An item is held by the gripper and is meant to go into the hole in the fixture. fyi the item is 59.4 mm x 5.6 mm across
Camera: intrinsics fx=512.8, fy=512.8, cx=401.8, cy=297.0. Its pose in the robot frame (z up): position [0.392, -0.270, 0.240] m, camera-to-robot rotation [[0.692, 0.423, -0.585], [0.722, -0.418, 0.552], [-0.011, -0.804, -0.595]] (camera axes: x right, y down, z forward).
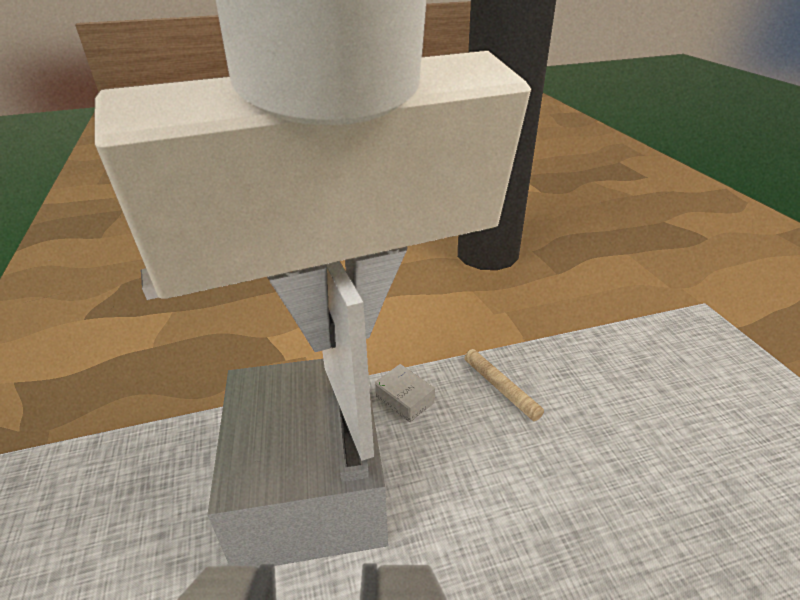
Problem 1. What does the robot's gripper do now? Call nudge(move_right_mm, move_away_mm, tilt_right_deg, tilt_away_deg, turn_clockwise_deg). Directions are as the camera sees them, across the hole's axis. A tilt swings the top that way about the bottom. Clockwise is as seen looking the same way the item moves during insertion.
nudge(0.0, -0.1, 0, 0, 12)
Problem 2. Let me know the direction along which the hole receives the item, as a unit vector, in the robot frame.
[0.00, 0.00, -1.00]
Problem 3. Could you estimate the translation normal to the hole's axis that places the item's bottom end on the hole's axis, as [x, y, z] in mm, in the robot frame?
[0.1, 0.0, 0.0]
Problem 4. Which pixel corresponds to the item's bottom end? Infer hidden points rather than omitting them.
(347, 409)
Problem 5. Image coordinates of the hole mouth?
(347, 411)
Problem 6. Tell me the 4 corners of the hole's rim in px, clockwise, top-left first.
(336, 367), (348, 365), (360, 463), (346, 466)
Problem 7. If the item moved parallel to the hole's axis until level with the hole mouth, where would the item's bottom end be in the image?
(347, 410)
